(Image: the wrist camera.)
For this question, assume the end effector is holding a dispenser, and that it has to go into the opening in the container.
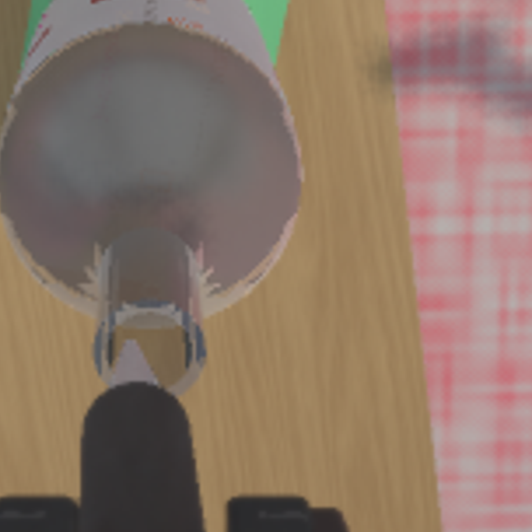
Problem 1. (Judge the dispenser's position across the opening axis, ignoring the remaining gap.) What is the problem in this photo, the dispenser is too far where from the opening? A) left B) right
A
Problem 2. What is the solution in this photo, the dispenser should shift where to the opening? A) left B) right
B
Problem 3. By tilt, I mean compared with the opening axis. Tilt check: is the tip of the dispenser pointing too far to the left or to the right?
left
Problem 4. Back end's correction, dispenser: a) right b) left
b
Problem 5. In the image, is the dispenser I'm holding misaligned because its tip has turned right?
No
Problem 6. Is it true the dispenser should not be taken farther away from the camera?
No
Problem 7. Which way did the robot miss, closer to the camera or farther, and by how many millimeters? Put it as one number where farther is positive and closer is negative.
-2 mm
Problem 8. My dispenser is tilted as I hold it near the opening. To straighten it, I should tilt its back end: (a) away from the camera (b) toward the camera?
a
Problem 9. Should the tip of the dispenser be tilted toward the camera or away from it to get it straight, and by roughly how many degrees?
Toward the camera, 5°
